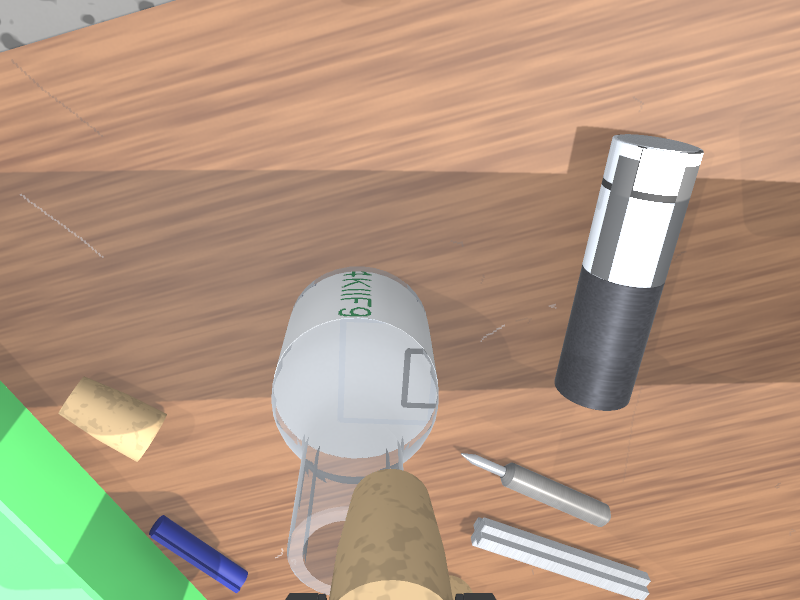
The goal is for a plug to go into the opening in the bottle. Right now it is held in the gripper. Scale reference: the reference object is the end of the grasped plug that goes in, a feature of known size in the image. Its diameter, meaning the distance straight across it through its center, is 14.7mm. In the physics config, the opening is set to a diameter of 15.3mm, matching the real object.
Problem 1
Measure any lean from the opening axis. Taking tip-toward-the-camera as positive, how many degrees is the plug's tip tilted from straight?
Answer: -6 degrees
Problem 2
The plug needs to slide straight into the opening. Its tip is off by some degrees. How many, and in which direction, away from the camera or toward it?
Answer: 6 degrees, away from the camera.
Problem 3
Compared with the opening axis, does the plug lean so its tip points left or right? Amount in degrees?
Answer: 1° right
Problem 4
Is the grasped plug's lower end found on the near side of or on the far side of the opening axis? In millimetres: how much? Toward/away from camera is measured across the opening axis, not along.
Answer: 16.6 mm to the near side
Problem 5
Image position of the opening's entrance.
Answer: (347, 555)
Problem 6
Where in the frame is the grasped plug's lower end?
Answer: (390, 502)
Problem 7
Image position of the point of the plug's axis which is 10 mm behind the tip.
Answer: (390, 546)
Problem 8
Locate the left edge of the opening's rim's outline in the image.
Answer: (302, 555)
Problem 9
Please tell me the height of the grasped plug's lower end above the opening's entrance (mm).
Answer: 5.9
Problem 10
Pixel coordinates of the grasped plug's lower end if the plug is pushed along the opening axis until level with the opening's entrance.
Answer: (389, 477)
